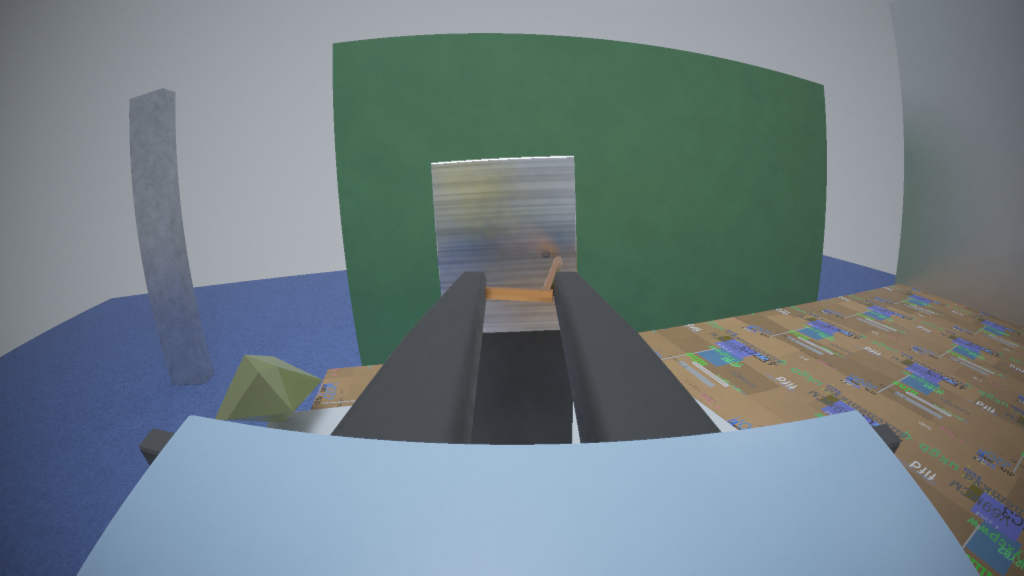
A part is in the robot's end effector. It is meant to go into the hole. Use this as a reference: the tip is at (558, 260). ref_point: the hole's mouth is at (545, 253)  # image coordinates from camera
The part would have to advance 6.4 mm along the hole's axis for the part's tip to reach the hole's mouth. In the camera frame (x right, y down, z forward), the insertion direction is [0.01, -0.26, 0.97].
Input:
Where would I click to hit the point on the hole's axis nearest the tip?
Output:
(546, 256)
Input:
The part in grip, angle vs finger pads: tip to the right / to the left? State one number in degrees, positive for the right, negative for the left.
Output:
+10
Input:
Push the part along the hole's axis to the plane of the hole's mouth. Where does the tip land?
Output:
(556, 257)
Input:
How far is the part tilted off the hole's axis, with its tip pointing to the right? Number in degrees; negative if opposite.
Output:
+9
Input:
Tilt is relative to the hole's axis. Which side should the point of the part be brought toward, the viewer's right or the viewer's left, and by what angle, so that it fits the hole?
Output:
The viewer's left, 9°
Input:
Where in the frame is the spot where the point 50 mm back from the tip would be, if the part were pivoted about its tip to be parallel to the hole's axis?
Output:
(575, 295)
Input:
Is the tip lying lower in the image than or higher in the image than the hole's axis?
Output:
lower
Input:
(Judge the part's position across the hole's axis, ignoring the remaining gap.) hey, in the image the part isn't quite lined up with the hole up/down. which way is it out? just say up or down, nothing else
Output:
down
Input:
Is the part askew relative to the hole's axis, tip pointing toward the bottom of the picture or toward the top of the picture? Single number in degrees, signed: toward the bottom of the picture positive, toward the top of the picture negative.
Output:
0
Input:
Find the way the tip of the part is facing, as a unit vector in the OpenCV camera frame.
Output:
[0.17, -0.26, 0.95]
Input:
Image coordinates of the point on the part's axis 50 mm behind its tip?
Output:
(546, 295)
